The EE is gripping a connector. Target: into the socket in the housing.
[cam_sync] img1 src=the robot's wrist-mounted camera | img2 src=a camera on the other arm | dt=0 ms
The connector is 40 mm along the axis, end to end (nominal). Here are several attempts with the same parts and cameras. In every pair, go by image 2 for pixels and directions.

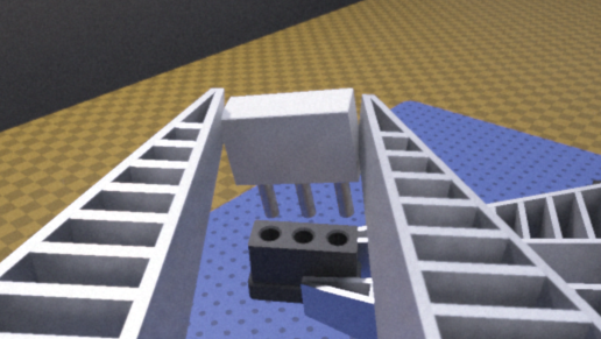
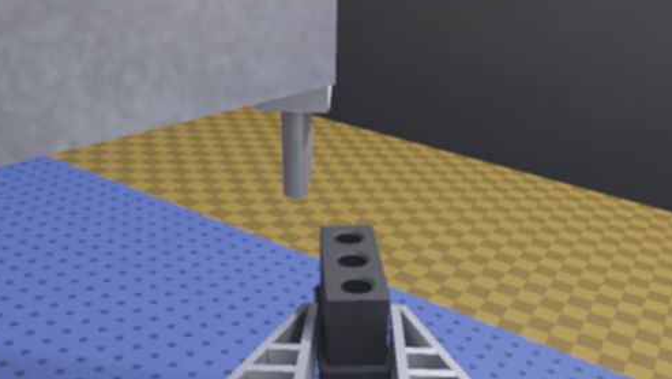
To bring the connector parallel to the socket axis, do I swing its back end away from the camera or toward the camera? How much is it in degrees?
toward, 8°

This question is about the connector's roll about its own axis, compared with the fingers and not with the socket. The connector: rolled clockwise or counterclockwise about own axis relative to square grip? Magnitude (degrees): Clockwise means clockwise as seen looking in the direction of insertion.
clockwise, 10°

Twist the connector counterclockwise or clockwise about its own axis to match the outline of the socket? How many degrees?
counterclockwise, 4°
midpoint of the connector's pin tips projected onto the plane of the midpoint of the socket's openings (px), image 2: (300, 267)
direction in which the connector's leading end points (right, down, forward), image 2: [-0.01, 0.90, 0.43]

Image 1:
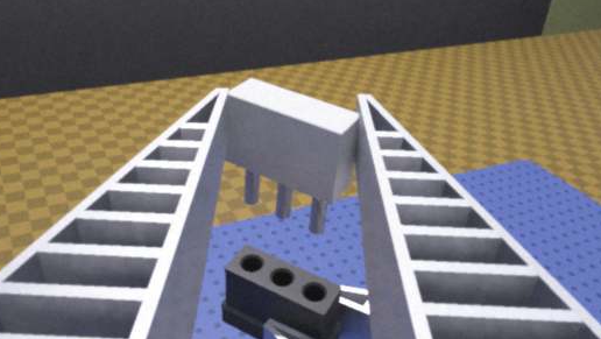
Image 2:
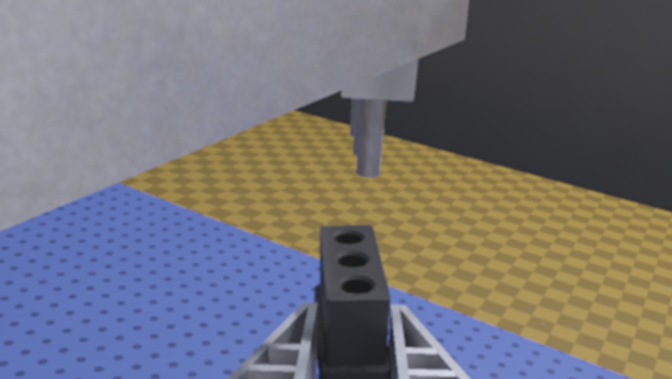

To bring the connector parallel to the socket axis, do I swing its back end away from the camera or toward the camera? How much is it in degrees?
away, 1°

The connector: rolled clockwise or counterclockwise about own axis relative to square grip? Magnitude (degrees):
clockwise, 29°

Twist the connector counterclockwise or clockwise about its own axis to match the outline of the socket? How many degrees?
counterclockwise, 1°
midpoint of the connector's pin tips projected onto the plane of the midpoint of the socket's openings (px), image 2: (359, 255)
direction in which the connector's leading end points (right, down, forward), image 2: [-0.07, 0.82, 0.56]

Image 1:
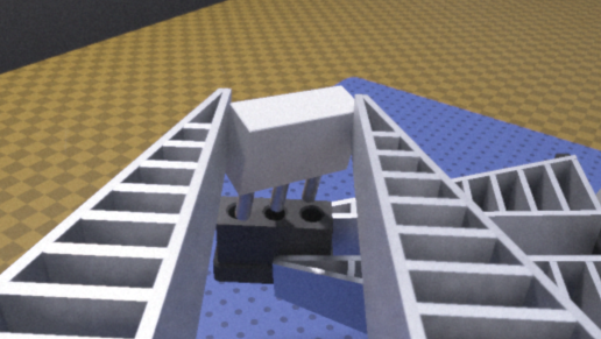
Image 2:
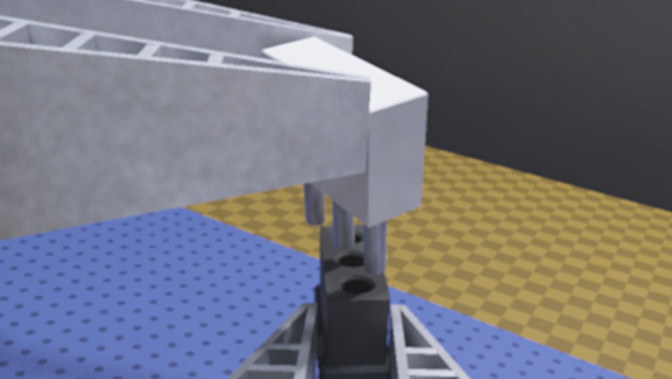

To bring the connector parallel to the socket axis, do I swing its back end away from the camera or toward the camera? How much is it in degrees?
away, 9°

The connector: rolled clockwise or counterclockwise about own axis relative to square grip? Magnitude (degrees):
counterclockwise, 30°

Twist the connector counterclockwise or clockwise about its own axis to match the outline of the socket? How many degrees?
clockwise, 31°
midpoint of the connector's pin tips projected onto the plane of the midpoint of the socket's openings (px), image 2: (343, 259)
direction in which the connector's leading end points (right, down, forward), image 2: [0.02, 0.74, 0.67]
